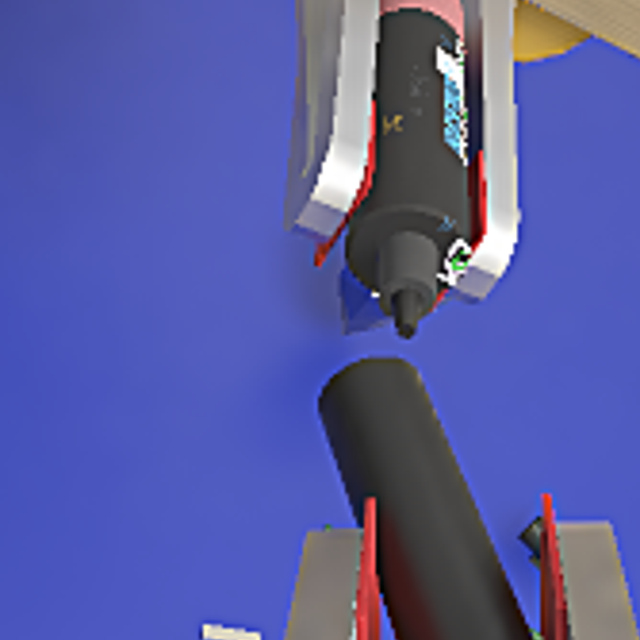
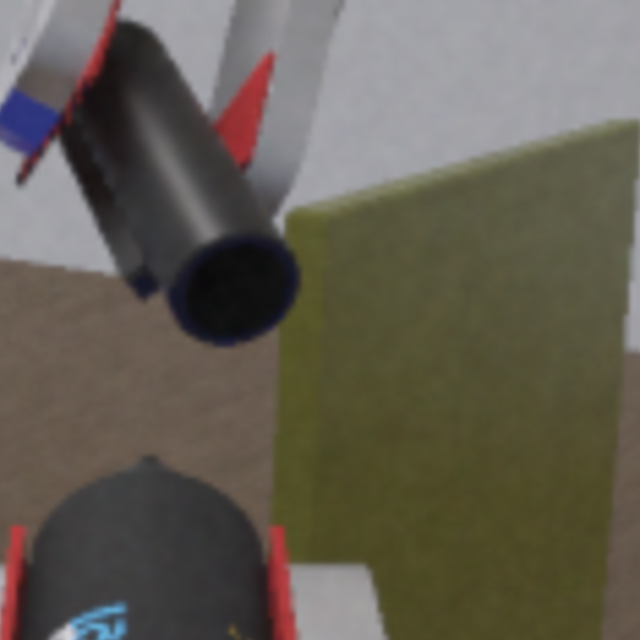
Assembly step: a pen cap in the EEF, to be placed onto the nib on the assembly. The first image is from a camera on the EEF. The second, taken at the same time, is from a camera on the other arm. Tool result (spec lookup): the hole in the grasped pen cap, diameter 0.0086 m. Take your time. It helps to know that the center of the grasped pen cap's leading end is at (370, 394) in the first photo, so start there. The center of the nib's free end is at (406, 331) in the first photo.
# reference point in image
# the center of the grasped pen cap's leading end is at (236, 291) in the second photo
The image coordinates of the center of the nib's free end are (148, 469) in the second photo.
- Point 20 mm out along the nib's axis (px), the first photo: (403, 463)
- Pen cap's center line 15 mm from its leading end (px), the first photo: (412, 504)
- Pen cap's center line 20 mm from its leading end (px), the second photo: (171, 173)
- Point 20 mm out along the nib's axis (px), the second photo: (148, 350)
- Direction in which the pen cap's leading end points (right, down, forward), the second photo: [0.27, 0.50, -0.82]
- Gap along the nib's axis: 18.4 mm
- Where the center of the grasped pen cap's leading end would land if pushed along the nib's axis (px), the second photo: (247, 395)
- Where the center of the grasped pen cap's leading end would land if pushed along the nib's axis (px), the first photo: (375, 274)

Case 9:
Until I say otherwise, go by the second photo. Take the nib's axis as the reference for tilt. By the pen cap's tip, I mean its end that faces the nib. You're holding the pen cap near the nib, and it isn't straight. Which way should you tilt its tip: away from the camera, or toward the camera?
toward

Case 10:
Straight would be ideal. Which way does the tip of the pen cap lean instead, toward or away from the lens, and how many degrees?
Away from the lens, 10°

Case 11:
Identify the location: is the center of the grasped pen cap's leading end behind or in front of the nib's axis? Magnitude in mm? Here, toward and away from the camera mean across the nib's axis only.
5.6 mm in front

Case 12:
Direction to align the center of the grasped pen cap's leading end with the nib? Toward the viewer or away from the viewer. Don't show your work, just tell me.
Away

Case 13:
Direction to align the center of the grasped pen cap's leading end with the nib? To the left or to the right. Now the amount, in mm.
7.3 mm left

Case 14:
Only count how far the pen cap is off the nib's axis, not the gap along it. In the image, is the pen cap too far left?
No

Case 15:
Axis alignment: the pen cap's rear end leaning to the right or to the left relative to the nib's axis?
Left

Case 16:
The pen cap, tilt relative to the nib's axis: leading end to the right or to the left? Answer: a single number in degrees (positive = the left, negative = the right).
-14

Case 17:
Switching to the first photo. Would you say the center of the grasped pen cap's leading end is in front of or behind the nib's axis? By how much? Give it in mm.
8.4 mm in front

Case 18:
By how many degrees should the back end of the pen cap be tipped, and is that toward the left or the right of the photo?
17°, toward the left.
